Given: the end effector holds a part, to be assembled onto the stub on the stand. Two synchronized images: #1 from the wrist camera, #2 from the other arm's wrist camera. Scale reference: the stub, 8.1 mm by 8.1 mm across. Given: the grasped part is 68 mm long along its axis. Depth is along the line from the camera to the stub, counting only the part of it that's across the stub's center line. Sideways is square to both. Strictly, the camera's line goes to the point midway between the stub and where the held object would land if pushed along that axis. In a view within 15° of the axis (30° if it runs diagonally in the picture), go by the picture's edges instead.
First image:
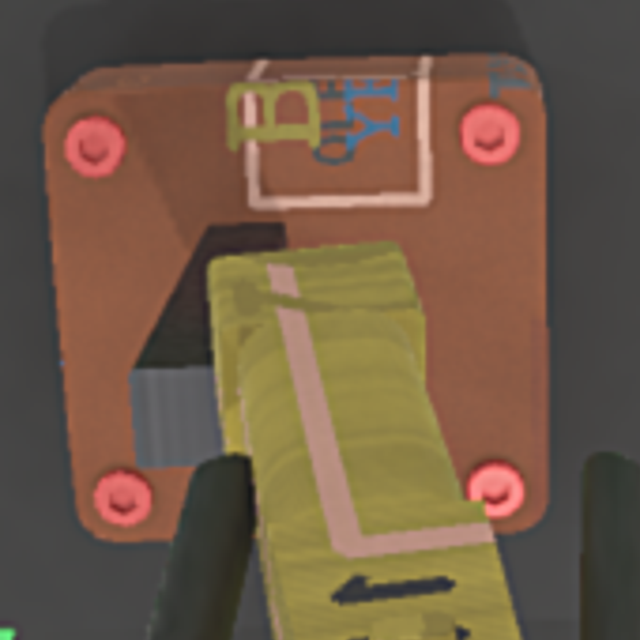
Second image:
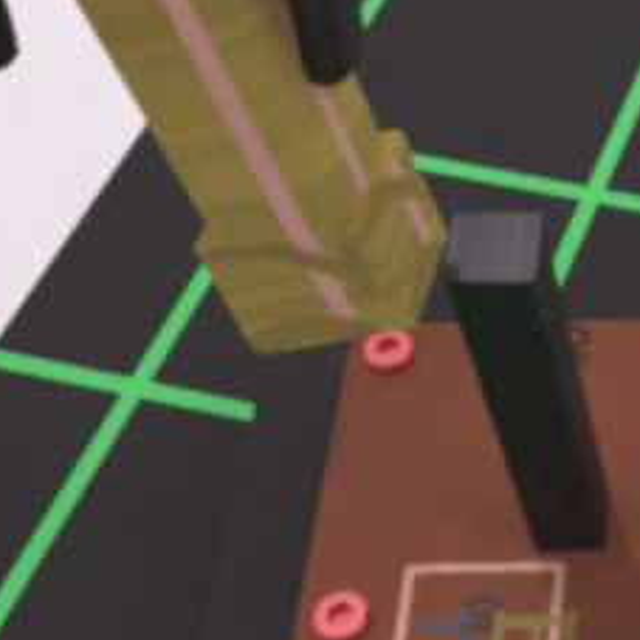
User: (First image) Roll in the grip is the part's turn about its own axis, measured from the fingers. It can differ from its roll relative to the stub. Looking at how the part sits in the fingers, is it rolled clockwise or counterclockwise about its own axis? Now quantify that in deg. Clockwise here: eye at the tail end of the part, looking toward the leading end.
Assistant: Clockwise, 2.6 degrees

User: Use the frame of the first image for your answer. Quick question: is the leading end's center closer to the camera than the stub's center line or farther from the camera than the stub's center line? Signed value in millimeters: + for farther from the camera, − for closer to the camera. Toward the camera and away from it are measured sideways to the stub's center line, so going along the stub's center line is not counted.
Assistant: -10.9

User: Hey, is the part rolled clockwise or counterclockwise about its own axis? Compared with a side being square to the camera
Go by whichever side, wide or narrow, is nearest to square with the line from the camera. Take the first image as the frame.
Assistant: Clockwise

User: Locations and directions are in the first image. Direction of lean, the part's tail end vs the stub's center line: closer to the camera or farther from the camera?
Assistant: Farther

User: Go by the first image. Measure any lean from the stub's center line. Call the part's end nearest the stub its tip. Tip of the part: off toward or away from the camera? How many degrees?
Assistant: Toward, 9.5°

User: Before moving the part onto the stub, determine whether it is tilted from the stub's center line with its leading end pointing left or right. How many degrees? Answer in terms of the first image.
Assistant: Left, 15.2 degrees

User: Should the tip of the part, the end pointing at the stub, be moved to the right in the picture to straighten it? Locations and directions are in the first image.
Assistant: Yes

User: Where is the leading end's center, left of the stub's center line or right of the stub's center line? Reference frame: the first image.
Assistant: Right

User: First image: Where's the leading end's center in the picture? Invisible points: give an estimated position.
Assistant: (308, 331)

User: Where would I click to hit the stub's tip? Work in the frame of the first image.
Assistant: (183, 418)

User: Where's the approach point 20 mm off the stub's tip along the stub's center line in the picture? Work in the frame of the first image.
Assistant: (144, 515)

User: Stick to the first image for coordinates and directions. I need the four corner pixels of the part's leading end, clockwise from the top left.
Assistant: (206, 256), (401, 237), (404, 401), (219, 421)

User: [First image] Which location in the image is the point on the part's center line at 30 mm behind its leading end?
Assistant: (368, 575)

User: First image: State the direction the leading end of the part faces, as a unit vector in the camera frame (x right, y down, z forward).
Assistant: [-0.24, -0.60, 0.76]

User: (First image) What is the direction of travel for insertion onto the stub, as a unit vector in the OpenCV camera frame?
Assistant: [-0.05, -0.40, 0.91]

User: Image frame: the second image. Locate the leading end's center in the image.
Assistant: (354, 292)

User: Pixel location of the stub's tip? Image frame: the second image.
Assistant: (493, 246)

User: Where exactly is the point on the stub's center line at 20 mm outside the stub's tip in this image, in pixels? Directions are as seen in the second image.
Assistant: (443, 74)

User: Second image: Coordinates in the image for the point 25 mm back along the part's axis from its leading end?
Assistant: (215, 19)

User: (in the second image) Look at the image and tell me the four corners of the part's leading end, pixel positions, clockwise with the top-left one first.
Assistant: (298, 257), (450, 231), (416, 331), (251, 357)

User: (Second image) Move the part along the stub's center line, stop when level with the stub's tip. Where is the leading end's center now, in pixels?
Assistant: (364, 314)

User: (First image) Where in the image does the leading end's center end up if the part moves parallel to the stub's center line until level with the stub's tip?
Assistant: (311, 319)

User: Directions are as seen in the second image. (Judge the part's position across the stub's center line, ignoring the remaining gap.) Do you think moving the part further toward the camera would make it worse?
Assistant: Yes

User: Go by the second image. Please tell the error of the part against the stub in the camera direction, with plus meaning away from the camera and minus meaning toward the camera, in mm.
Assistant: -3.3 mm

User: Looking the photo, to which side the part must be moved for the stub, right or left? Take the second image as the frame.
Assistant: Right
